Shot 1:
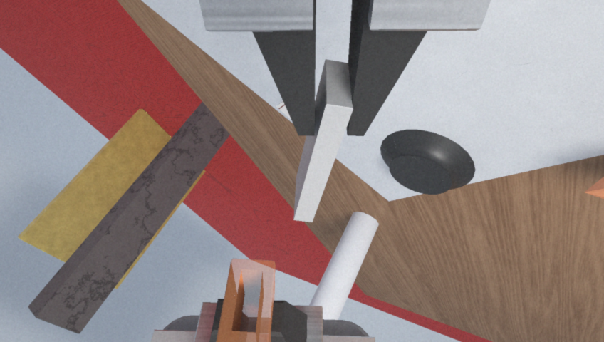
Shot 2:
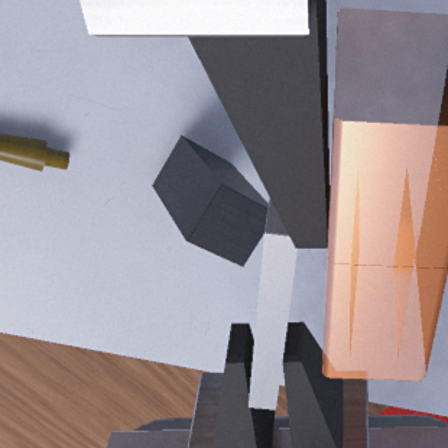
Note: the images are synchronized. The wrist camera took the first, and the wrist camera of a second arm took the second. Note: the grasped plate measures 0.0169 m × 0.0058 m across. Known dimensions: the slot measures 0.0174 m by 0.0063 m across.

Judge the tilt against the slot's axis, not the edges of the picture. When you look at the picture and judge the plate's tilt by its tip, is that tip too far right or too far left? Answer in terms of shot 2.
The tip is too far right.

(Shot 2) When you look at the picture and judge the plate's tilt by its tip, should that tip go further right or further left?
The tip should go further left.

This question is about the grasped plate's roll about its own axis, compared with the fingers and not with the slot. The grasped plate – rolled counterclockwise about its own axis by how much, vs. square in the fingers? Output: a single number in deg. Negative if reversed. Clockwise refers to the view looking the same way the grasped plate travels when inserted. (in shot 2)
0

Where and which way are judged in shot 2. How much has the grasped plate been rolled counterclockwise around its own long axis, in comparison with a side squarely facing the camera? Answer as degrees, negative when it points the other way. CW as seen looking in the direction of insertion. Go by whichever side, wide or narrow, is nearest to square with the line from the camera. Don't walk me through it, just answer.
0

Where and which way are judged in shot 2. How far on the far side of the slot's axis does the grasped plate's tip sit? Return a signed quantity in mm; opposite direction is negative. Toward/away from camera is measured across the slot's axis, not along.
+31.5

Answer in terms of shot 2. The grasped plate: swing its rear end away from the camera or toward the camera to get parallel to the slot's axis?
Away

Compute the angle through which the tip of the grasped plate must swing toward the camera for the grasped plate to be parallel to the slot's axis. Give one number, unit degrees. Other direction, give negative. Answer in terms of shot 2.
+2

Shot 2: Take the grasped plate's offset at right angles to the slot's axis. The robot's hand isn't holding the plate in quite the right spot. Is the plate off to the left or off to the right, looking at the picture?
It's off to the left.

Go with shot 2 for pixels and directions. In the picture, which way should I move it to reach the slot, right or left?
right

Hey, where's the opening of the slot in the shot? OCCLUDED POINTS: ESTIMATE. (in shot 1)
(248, 298)

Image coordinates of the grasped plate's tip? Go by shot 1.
(303, 199)

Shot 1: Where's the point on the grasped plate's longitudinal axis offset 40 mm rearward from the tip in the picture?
(331, 105)

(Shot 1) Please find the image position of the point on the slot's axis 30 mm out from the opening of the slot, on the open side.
(240, 244)

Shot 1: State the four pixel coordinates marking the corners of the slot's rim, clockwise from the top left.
(241, 269), (262, 270), (255, 332), (231, 331)

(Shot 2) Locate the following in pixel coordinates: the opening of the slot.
(372, 312)

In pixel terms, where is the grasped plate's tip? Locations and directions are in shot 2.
(285, 205)

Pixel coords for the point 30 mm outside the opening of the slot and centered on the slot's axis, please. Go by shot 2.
(358, 435)

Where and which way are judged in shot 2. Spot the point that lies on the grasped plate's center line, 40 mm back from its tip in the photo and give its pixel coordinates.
(267, 358)

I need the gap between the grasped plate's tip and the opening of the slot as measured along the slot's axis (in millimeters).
6.0 mm

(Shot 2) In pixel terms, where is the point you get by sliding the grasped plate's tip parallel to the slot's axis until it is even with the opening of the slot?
(284, 177)

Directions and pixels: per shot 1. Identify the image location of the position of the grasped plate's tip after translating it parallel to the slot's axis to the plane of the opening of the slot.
(302, 209)
